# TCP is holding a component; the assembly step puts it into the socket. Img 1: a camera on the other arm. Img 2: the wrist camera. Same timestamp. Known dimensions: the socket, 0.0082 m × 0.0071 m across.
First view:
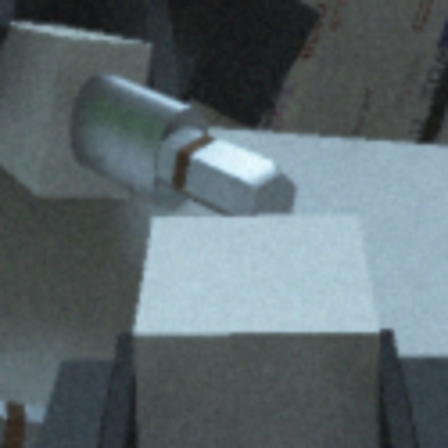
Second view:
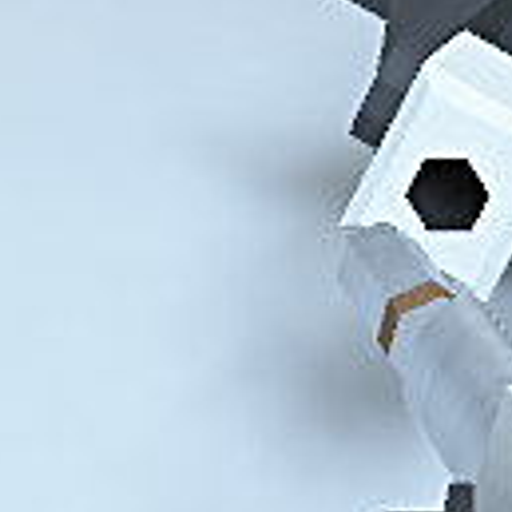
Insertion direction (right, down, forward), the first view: [0.01, 0.33, -0.94]
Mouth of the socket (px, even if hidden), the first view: (257, 323)
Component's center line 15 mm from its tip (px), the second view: (443, 353)
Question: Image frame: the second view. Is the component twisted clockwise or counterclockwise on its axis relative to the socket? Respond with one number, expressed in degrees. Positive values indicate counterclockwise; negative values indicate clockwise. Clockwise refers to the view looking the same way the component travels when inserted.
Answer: 13.4
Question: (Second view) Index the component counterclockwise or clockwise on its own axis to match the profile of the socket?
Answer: Clockwise
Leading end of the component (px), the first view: (274, 202)
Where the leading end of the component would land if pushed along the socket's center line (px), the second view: (434, 180)
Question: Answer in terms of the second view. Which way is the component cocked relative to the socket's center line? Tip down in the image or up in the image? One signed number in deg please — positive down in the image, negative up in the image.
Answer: -16.6
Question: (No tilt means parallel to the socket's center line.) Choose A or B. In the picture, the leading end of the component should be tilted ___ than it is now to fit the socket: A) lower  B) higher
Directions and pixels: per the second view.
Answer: A
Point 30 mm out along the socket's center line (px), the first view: (256, 196)
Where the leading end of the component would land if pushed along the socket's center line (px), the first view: (279, 315)
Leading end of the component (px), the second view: (372, 252)
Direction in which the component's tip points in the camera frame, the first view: [0.60, 0.27, -0.75]
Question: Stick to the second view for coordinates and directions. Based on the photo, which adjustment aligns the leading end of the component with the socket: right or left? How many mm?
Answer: 1.2 mm right
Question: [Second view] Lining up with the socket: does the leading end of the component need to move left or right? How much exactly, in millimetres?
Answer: 1.2 mm right
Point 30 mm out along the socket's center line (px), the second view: (378, 282)
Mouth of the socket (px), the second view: (447, 195)
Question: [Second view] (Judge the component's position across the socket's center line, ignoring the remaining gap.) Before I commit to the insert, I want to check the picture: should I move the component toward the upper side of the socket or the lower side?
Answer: Move it toward the lower side in the picture.
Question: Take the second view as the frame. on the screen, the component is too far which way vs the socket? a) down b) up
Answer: b
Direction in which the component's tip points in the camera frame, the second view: [-0.47, -0.52, 0.72]
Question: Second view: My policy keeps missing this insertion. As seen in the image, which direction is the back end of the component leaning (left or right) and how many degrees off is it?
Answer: Right, 31.1 degrees
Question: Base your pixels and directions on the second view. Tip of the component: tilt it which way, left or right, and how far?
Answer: 31.1° to the right
